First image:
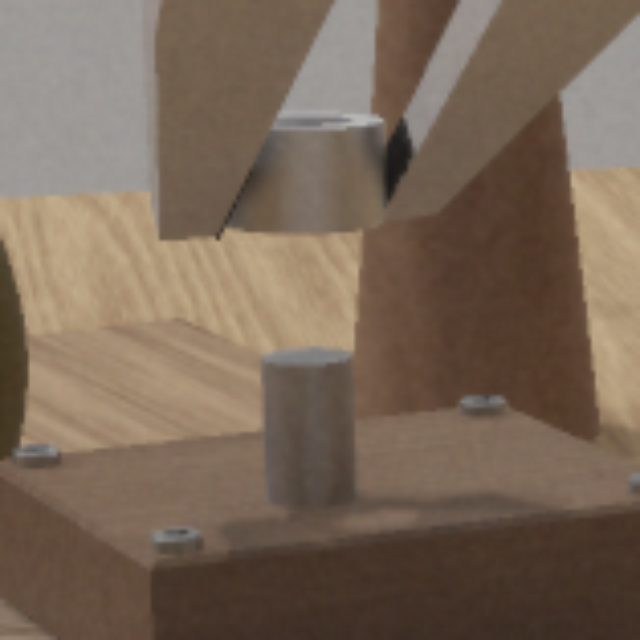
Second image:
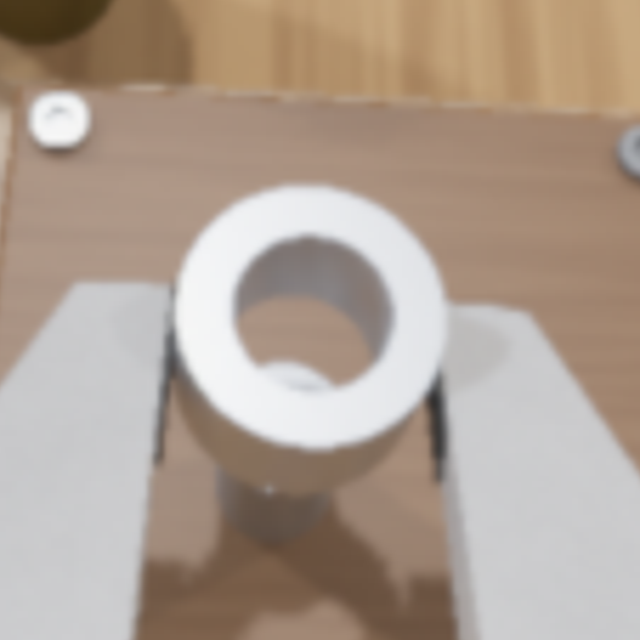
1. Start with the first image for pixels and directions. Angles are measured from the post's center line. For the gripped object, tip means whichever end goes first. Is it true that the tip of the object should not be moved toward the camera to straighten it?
Yes
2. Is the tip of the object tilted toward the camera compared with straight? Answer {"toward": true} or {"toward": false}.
{"toward": true}
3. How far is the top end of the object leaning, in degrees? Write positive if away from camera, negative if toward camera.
+2.7°
